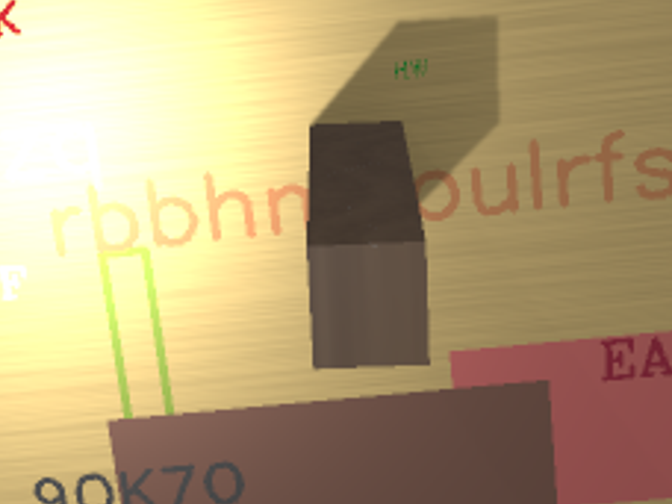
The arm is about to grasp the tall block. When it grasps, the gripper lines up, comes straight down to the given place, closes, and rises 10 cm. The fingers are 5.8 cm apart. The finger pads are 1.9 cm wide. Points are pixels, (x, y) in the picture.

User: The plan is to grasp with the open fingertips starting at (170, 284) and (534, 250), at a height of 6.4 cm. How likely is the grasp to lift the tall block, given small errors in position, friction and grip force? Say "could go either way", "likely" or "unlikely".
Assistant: could go either way
